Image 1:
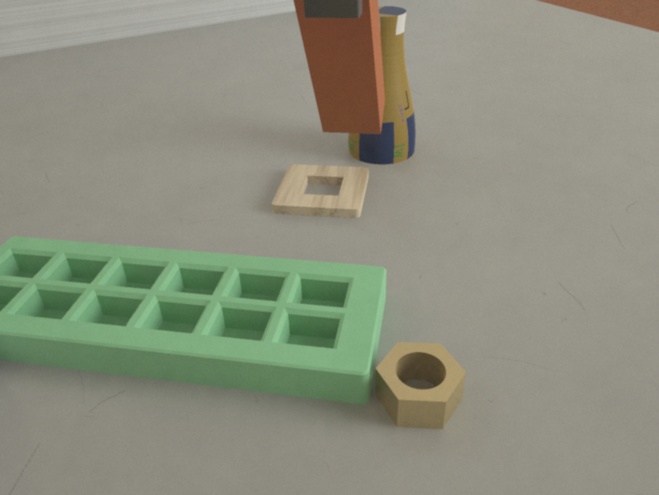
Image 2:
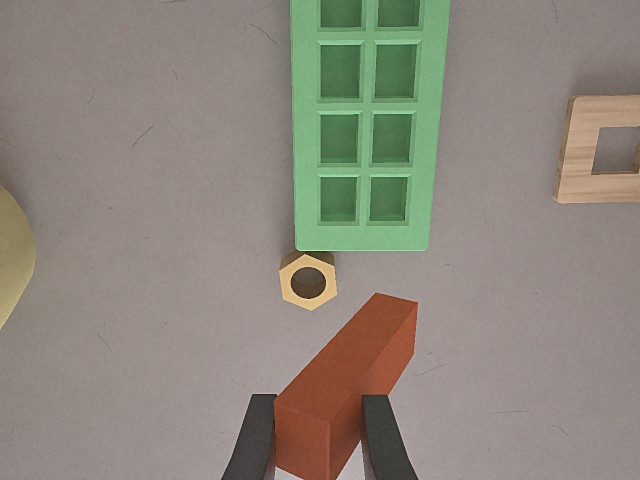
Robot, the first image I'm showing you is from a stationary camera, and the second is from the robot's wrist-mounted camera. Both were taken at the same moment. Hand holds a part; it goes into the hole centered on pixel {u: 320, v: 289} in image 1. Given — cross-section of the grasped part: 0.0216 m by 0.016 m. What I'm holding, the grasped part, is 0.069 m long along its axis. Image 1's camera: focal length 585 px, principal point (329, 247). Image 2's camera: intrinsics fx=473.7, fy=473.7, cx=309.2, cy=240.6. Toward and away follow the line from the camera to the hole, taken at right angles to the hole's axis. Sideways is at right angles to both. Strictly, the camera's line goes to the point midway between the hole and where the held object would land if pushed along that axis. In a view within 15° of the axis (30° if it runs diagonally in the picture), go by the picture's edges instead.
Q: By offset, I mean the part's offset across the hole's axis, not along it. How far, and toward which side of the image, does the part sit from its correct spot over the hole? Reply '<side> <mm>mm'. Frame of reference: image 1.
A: right 16.5mm

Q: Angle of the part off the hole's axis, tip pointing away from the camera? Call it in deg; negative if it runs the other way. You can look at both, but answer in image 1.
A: +28

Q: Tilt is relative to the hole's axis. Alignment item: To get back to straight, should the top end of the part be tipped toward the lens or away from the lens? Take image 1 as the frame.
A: The top end should be tipped 28° away from the lens.

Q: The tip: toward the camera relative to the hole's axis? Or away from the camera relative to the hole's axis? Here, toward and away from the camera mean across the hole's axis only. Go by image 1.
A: Toward

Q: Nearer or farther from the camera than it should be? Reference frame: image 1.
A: nearer

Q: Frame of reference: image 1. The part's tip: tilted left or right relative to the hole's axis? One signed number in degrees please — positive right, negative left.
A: +6

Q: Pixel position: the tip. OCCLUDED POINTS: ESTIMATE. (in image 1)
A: (354, 117)

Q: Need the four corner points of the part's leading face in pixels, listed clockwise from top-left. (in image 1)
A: (330, 101), (383, 102), (379, 133), (325, 132)

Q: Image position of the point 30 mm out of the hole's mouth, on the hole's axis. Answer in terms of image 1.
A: (318, 238)

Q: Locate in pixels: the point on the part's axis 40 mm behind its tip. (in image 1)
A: (342, 35)

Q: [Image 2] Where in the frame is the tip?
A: (395, 322)

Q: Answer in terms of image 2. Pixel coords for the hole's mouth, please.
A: (388, 200)

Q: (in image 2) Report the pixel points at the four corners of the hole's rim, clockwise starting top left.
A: (371, 177), (408, 177), (405, 222), (369, 222)

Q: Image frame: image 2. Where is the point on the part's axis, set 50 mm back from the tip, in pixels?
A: (334, 402)

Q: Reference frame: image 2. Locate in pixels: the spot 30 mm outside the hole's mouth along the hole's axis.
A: (397, 218)

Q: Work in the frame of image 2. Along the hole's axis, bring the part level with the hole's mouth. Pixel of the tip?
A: (370, 232)

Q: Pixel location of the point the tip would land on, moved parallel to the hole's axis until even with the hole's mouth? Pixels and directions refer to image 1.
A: (355, 305)
